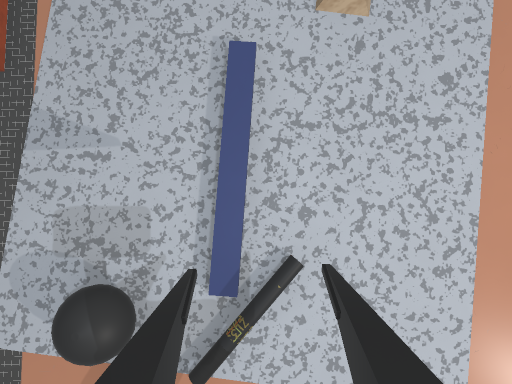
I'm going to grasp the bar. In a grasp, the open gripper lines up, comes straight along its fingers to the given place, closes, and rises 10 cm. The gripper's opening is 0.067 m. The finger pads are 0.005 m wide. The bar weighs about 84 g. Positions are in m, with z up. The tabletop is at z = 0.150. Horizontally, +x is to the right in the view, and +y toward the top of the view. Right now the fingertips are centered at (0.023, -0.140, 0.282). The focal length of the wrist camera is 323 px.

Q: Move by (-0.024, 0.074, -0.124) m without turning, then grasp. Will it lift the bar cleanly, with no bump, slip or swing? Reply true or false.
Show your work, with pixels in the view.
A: Open fingertips: (196, 170) and (268, 168)
Their height above the table: 0.009 m
Way in: clear.
The fingers overlap it by 0.009 m from their tips.
Width at the pads: 0.026 m
Once gripped, the pads press on it about 5° from head-on.
Weight: about 84 g
Center of mass: (233, 165)
The pads can hold that.
Answer: true

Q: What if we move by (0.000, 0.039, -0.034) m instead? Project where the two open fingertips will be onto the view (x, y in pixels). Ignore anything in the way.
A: (207, 203) and (310, 199)

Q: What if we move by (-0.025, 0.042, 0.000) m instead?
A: (153, 193) and (275, 189)

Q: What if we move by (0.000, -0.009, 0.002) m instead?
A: (196, 289) and (322, 285)

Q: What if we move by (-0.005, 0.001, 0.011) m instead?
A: (184, 272) and (316, 267)

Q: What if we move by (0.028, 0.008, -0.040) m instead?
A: (251, 249) and (352, 245)

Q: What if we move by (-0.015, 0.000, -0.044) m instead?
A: (186, 261) and (285, 257)

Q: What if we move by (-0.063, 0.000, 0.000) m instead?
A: (80, 271) and (204, 267)

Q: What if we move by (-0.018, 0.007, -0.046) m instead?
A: (184, 250) and (282, 247)
